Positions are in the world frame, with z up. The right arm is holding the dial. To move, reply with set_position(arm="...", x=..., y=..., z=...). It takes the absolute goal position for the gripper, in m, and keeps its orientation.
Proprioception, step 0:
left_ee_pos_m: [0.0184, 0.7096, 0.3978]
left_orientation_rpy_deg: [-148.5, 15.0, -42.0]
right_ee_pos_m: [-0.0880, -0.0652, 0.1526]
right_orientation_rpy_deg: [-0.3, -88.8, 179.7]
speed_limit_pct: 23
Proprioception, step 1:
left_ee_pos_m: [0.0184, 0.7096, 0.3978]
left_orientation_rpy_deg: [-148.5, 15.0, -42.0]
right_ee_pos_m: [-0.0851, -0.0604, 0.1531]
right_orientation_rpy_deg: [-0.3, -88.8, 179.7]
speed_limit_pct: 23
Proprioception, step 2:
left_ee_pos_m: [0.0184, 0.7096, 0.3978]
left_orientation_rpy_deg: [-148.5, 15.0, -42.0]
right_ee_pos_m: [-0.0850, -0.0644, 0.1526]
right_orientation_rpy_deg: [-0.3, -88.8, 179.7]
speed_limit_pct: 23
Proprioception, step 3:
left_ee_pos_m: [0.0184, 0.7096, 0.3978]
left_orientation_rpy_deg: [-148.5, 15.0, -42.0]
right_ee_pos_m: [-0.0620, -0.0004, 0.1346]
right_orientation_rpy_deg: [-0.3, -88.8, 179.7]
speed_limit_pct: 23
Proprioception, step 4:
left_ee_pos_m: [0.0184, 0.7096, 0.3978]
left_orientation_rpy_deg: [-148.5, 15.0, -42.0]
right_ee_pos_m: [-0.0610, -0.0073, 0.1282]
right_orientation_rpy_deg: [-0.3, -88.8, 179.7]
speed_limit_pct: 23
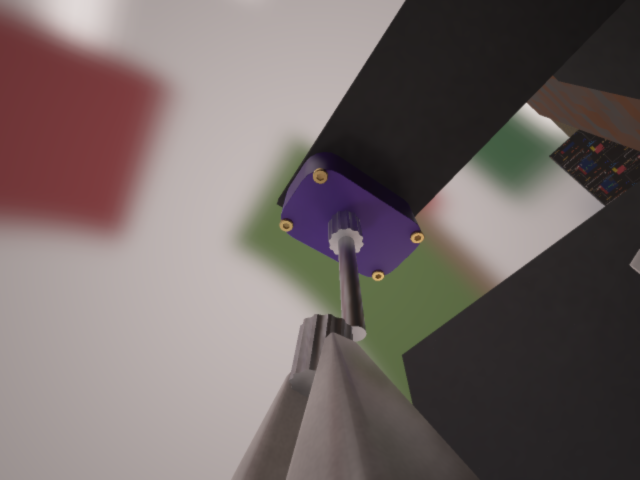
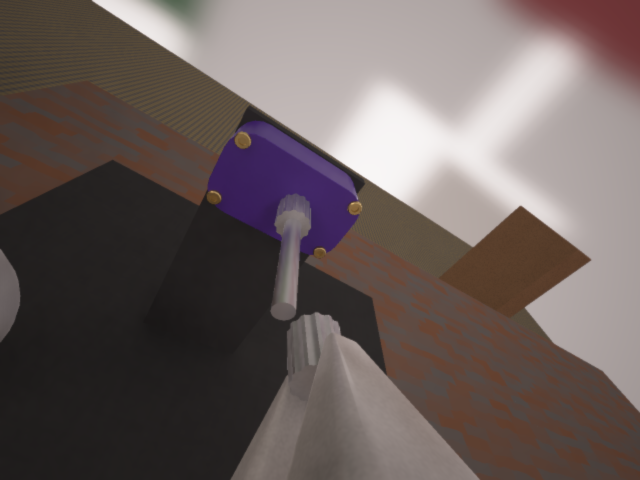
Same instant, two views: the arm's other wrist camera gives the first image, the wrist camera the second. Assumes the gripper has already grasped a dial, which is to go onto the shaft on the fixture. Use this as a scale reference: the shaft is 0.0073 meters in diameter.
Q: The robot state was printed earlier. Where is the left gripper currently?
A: [0.0184, 0.7096, 0.3978]
